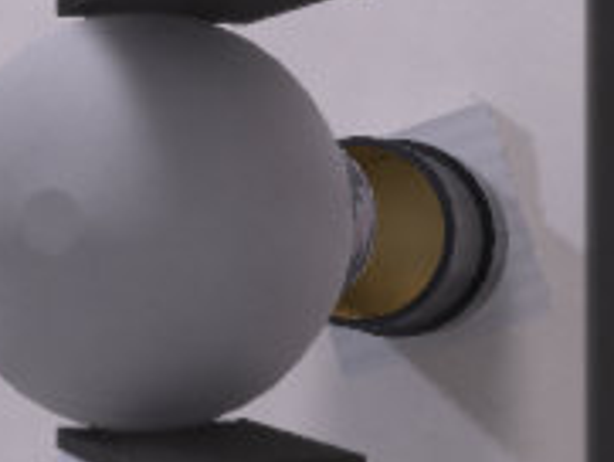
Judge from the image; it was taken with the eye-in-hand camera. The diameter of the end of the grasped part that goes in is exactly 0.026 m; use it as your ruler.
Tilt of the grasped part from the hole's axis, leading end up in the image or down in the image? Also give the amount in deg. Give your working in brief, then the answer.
Leading end at (292, 221)
50 mm back along its center line: (158, 221)
If it were straight, that would be at (172, 202)
The difference has a component of 19.2 px down in the image
At about 8.95 px/mm, that's 19.2 / 8.95 = 2.1 mm
Its back end leans asin(2.1 / 50) = 2° that way, so its leading end points up in the image
Answer: Up, 2°

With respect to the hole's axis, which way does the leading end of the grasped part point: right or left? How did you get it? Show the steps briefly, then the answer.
Leading end at (292, 221)
50 mm back along its center line: (158, 221)
If it were straight, that would be at (172, 202)
The difference has a component of 14.0 px left
At about 8.4 px/mm, that's 14.0 / 8.4 = 1.7 mm
Its back end leans asin(1.7 / 50) = 2° that way, so its leading end points right
Answer: Right
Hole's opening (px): (358, 232)
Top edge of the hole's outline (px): (357, 146)
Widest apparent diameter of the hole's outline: 172 px
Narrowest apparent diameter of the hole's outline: 167 px
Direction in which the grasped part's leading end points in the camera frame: [0.37, 0.00, 0.93]
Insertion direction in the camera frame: [0.34, 0.04, 0.94]

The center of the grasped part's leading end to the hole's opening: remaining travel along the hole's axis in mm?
Hard to tell from nearly end-on: probably 16 to 41 mm. A look from the side would settle it.
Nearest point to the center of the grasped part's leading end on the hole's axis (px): (323, 226)
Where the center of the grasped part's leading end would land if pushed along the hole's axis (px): (329, 227)
